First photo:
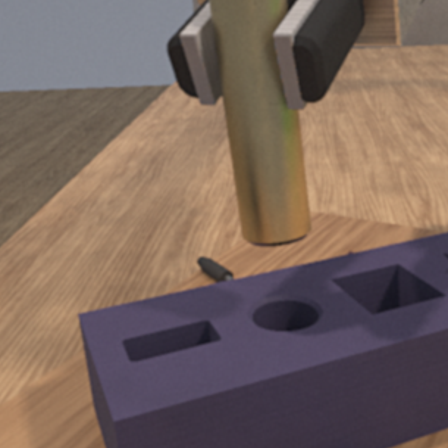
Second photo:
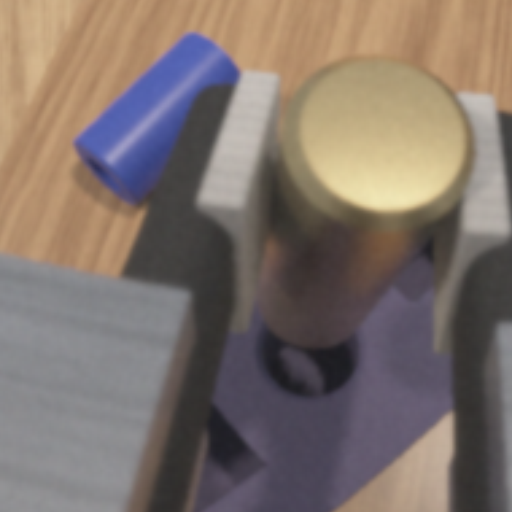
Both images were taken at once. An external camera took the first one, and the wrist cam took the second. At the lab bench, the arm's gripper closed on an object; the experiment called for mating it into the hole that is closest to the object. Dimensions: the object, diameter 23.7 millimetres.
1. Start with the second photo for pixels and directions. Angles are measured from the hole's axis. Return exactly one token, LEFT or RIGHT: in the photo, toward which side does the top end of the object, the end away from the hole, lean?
RIGHT

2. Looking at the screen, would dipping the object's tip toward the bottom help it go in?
Yes

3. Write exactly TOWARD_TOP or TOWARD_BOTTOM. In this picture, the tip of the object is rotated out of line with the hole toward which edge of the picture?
TOWARD_TOP

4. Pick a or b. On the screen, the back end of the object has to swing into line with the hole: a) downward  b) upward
b

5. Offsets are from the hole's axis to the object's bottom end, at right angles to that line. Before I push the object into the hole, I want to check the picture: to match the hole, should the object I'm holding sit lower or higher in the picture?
lower

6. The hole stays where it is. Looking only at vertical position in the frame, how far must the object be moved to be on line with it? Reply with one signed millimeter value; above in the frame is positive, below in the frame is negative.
-4.3 mm
